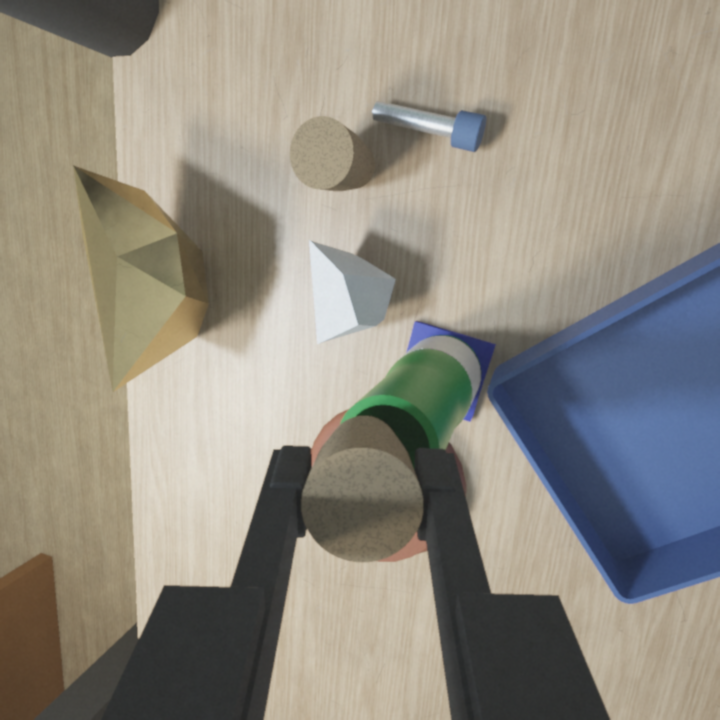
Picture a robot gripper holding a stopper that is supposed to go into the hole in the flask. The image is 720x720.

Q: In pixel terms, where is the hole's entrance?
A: [386, 446]
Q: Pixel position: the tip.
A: [363, 449]
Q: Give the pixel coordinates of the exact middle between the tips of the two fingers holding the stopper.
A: [362, 472]
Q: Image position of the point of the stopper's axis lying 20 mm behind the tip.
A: [362, 470]
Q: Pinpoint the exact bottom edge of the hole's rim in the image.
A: [386, 486]
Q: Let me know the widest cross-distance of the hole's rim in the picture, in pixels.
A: 88
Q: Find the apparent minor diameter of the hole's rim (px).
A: 77
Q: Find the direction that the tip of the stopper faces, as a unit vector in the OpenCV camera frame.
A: [0.01, -0.16, 0.99]
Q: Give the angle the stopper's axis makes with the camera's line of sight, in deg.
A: 19
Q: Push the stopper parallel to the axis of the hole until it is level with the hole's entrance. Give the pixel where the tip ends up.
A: [368, 443]
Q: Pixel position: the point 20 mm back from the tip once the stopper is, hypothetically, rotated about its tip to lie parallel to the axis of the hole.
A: [342, 473]
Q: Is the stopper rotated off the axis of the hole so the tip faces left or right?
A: left
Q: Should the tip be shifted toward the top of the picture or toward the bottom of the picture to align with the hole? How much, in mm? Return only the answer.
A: 0 mm
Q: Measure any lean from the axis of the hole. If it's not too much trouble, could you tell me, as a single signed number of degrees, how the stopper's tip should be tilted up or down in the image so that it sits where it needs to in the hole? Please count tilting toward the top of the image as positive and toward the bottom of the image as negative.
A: +4°
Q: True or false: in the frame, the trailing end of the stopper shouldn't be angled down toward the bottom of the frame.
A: False
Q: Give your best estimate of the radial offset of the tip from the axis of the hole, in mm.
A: 7
